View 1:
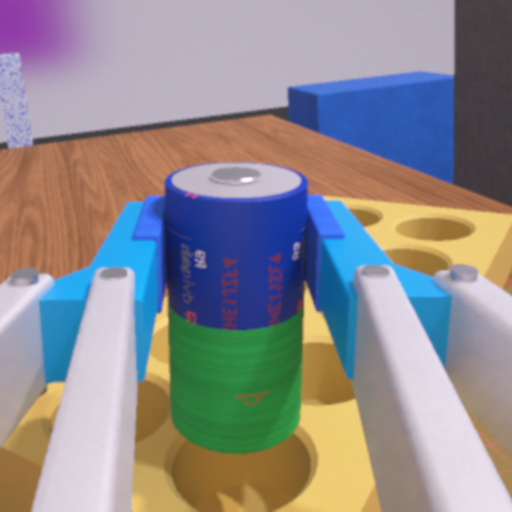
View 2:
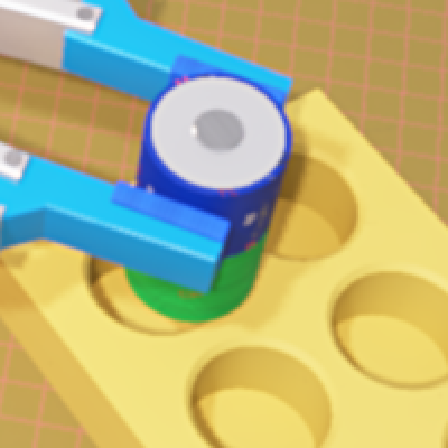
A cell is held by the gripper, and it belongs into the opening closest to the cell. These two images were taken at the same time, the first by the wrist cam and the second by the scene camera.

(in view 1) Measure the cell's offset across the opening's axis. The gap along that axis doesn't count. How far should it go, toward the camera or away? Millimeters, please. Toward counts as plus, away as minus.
+7.6 mm
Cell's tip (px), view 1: [235, 410]
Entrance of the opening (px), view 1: [240, 456]
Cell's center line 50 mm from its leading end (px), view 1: [236, 223]
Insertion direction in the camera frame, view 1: [0.08, 0.97, 0.23]
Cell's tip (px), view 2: [189, 265]
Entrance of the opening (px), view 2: [156, 272]
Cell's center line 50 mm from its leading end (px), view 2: [212, 158]
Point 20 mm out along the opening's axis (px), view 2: [166, 228]
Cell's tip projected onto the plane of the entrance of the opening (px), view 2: [185, 282]
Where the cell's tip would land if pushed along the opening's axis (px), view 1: [237, 436]
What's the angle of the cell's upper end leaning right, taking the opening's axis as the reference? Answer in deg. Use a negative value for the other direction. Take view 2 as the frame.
-1
